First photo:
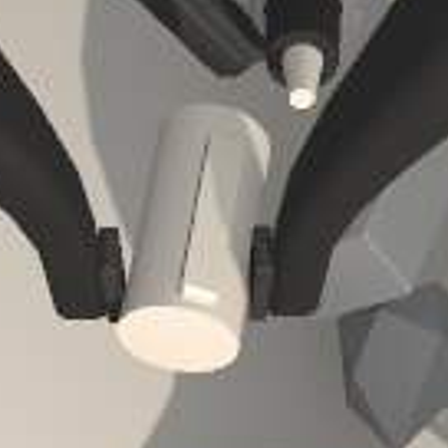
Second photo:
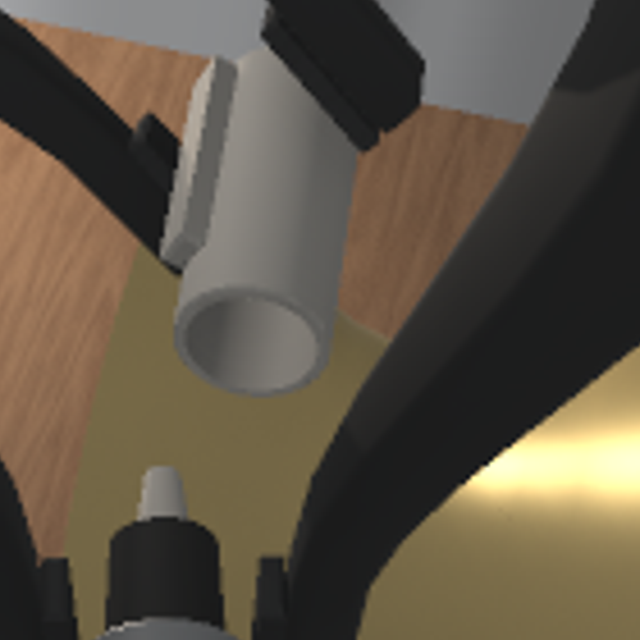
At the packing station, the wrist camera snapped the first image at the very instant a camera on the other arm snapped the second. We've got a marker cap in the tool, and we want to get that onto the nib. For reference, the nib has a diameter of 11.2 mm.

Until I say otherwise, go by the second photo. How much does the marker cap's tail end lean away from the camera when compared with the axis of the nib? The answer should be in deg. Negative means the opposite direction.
2
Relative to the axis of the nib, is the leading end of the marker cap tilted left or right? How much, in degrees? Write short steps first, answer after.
Leading end at (250, 346)
30 mm back along its center line: (289, 110)
If it were straight, that would be at (240, 100)
The difference has a component of 48.8 px right
At about 10.14 px/mm, that's 48.8 / 10.14 = 4.8 mm
Its tail end leans asin(4.8 / 30) = 9° that way, so its leading end points left
Answer: left, 9°
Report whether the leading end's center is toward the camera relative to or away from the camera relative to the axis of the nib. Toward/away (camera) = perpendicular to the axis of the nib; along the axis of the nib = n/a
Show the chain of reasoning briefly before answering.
The second photo: leading end at (250, 346), nib at (162, 476)
The first photo: leading end at (214, 141), nib at (301, 98)
Let g be the gap along the axis, d the offset away from the second photo's camera, and s the offset to the right in the second photo
s ≈ 8.5 mm
In the second photo it looks 11.5 mm out along the axis: 0.82 g - 0.57 d + 0.02 s = 11.5
In the first photo it looks 5.4 mm out along the axis: 0.63 g + 0.6 d + 0.49 s = 5.4
Solving: g = 8.8 mm, d = -7.2 mm
Answer: toward
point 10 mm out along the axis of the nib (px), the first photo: (301, 149)
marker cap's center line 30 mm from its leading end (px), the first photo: (178, 337)
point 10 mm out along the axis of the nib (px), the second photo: (161, 388)
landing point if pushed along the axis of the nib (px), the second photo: (254, 425)
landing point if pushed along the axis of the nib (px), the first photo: (218, 97)
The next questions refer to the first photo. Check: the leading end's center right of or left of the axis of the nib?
left
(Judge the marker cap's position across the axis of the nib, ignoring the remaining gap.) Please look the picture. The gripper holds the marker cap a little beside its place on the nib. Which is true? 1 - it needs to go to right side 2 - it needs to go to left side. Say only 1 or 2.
1
